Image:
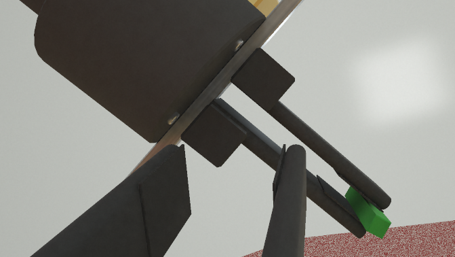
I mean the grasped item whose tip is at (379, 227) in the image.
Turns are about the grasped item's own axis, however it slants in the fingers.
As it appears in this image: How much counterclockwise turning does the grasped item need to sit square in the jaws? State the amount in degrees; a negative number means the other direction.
-11

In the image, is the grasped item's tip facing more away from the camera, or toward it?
Toward
